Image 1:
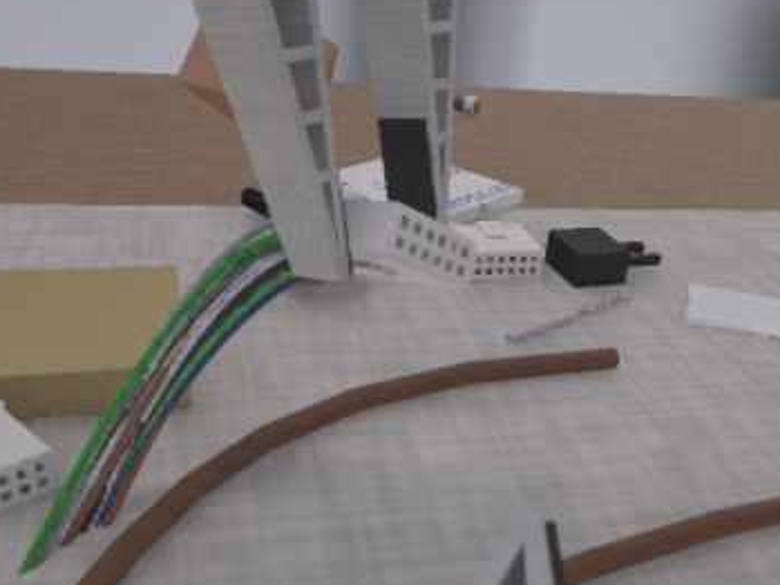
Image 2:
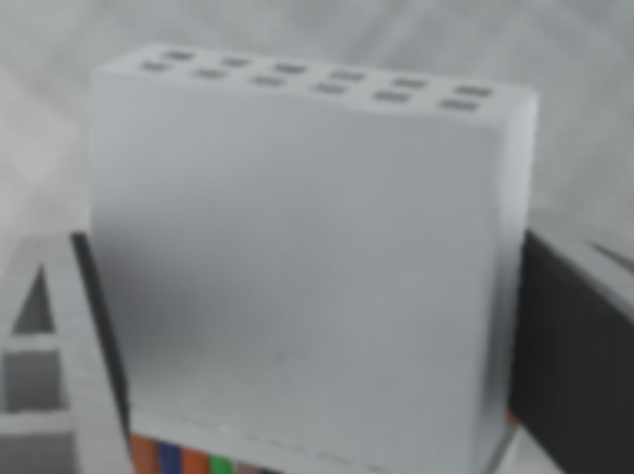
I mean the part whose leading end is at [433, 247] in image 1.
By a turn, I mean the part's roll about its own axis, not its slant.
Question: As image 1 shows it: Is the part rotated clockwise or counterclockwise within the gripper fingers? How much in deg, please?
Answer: clockwise, 32°

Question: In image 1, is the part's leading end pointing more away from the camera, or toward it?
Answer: toward
